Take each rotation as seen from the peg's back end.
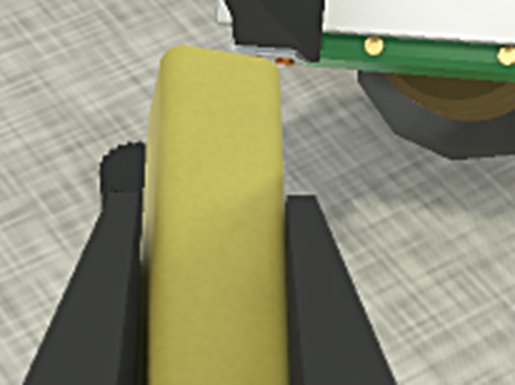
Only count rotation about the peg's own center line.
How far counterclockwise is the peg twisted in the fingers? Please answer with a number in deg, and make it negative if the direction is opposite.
-11
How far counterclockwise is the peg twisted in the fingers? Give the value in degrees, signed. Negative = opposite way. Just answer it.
-11
